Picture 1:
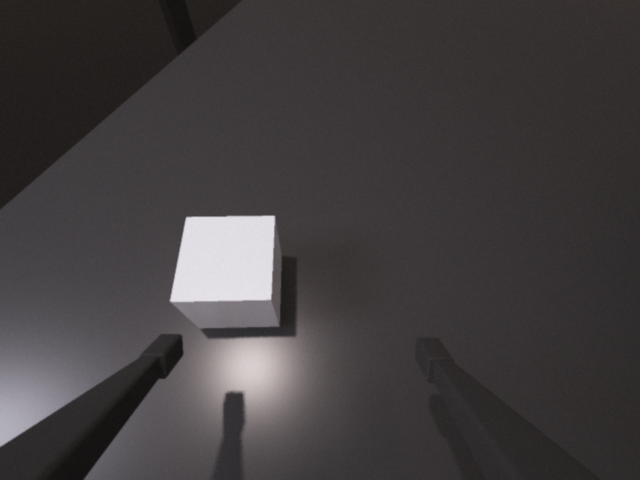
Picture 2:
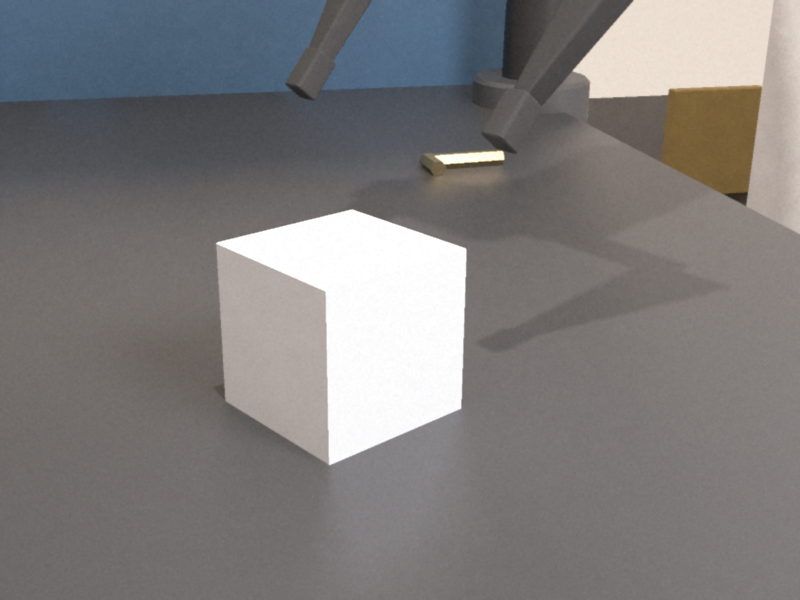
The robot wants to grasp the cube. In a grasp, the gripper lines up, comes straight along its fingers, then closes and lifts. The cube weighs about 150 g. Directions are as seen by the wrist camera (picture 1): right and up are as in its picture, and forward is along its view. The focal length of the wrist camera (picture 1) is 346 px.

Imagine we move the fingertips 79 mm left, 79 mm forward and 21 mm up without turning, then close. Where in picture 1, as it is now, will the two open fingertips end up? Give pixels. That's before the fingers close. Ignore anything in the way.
(110, 277) and (264, 279)

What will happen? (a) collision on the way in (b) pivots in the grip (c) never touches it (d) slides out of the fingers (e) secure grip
a
